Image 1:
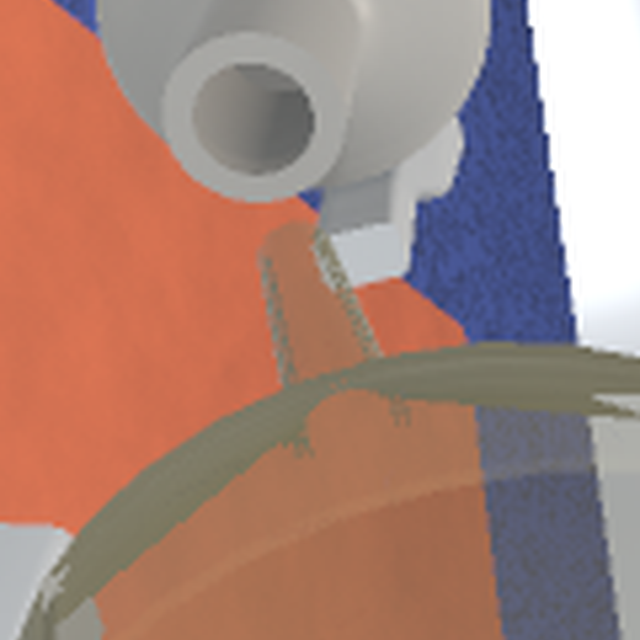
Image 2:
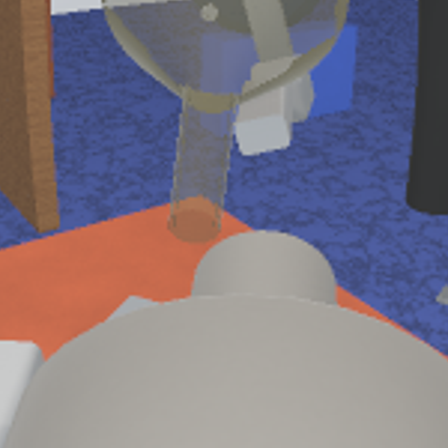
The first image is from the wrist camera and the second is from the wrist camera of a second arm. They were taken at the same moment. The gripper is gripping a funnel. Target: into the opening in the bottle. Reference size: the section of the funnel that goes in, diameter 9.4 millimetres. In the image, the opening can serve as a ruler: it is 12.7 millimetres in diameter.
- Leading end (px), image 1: (296, 256)
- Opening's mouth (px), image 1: (253, 120)
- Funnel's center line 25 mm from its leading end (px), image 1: (338, 391)
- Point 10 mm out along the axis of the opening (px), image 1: (238, 164)
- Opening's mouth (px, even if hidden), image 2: (264, 289)
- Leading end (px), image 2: (194, 227)
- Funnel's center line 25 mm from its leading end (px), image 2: (208, 115)
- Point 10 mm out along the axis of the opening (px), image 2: (267, 245)
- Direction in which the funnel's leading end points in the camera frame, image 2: [0.01, 0.74, -0.68]
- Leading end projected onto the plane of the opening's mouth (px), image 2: (184, 274)
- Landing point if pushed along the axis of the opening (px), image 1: (307, 202)

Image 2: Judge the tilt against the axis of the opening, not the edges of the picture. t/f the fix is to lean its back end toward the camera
false

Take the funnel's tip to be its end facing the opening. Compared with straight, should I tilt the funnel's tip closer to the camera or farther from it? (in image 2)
Closer to the camera.

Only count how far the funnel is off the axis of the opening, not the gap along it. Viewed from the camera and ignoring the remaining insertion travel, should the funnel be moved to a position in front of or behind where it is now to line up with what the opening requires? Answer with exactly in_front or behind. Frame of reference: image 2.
behind

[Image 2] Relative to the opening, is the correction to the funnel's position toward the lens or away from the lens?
Away from the lens

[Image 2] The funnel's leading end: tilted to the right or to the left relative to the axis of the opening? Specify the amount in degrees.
3 deg right

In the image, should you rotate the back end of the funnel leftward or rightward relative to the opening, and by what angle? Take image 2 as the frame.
Rightward, 3°

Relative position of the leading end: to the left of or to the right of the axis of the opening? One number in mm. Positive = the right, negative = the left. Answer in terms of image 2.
-10.9

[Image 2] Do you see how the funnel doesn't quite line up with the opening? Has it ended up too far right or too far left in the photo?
It's ended up too far left.
